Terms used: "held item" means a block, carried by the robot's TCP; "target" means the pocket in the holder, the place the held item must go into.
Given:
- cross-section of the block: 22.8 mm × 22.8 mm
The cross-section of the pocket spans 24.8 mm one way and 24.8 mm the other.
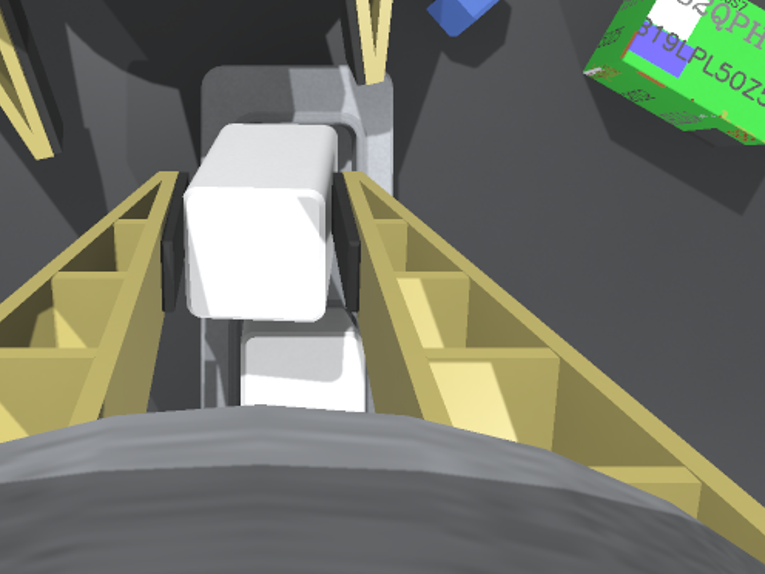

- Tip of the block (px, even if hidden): (279, 179)
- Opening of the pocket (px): (298, 181)
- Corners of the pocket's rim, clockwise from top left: (237, 121), (358, 121), (358, 241), (237, 241)
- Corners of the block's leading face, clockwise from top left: (224, 126), (333, 128), (332, 230), (228, 228)
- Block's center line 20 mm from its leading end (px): (267, 215)
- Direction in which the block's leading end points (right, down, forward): [0.12, -0.31, 0.94]
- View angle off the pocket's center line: 2 deg
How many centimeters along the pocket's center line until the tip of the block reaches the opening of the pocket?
Can't tell exactly when looking along the axis: about 0.8 to 3 cm. A side view would settle it.
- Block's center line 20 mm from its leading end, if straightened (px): (281, 180)
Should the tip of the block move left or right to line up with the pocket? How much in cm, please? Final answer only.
0.4 cm right
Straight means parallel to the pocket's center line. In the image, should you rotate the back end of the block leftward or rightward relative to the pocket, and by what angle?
Rightward, 7°
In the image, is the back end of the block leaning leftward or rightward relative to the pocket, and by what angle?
Leftward, 7°
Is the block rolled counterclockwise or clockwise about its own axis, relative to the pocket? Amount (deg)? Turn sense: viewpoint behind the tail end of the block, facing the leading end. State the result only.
0 deg
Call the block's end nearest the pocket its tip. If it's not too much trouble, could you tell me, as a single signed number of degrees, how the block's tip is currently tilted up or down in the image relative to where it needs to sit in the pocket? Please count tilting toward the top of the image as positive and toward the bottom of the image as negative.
+18°
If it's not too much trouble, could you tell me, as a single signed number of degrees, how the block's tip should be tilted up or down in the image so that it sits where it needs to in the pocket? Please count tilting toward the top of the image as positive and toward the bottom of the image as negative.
-18°
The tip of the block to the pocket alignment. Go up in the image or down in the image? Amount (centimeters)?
0.1 cm down
